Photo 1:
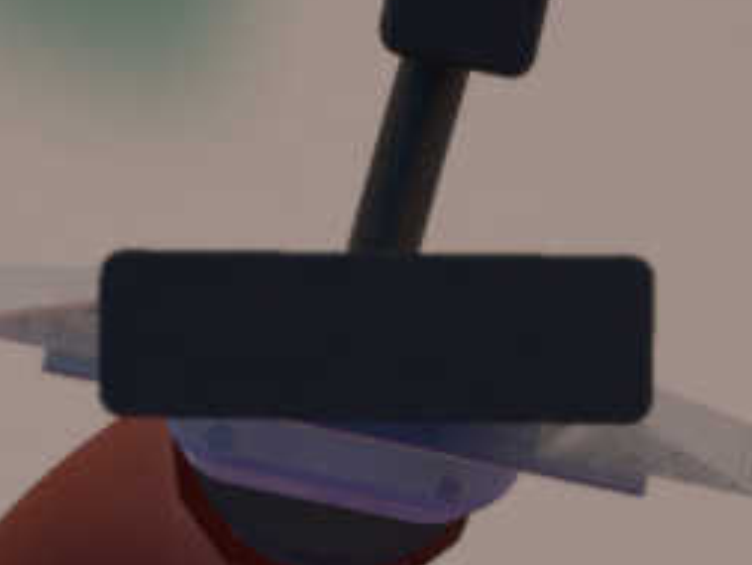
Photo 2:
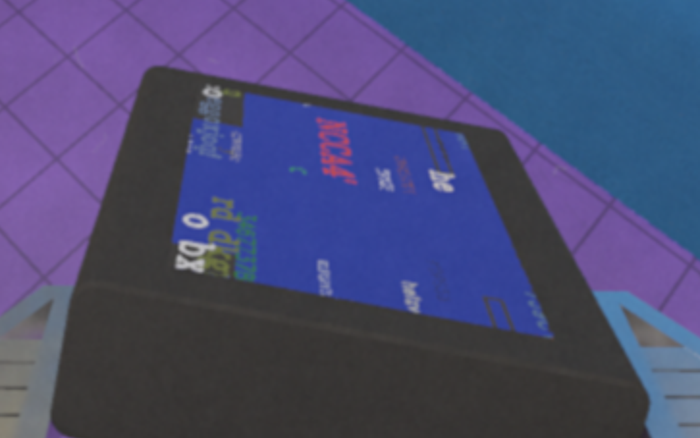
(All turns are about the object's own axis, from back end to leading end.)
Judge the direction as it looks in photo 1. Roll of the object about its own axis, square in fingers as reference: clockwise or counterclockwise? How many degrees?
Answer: counterclockwise, 11°

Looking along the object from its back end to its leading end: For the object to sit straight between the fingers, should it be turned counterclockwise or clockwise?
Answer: counterclockwise

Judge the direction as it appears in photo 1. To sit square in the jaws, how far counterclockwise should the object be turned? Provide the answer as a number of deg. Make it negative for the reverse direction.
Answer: -11

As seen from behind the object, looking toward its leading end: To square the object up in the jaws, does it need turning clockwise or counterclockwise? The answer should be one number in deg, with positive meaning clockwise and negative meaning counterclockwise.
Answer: -11
